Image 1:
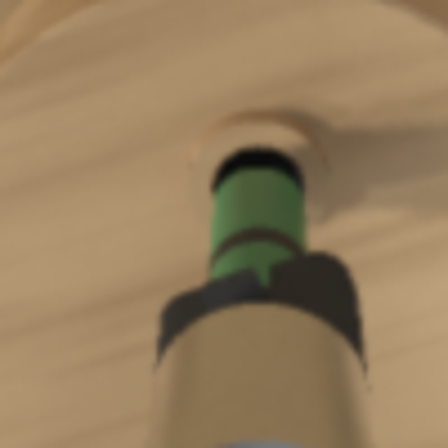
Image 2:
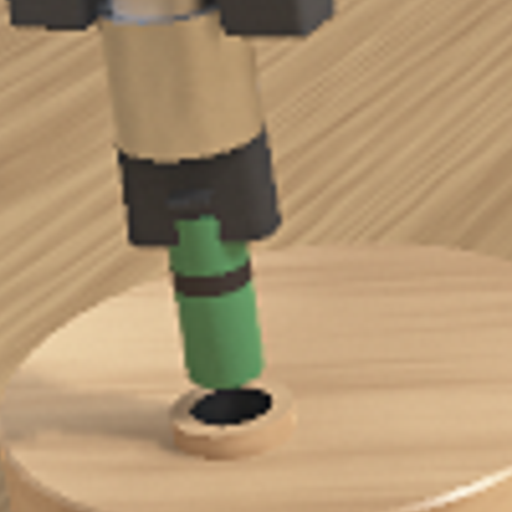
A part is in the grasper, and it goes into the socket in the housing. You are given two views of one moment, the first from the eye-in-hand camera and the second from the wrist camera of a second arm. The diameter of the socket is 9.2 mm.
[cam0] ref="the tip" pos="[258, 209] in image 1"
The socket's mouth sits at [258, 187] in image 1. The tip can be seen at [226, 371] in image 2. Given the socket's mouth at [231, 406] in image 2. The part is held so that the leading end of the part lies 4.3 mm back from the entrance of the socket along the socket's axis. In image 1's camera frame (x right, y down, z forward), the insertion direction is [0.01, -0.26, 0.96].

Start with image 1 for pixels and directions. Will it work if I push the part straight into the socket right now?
Yes. It's lined up and straight, so slide it straight in.
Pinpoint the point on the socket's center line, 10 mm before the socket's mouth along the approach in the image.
[258, 240]
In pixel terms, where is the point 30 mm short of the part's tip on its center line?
[260, 412]
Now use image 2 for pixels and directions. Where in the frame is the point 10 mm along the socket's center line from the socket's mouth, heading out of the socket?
[219, 325]
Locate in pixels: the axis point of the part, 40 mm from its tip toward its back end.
[175, 30]
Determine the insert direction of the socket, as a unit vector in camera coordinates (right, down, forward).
[0.14, 0.93, 0.34]
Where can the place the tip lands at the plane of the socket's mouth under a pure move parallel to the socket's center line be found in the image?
[231, 406]
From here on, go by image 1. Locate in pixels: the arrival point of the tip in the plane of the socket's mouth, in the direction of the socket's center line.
[258, 187]
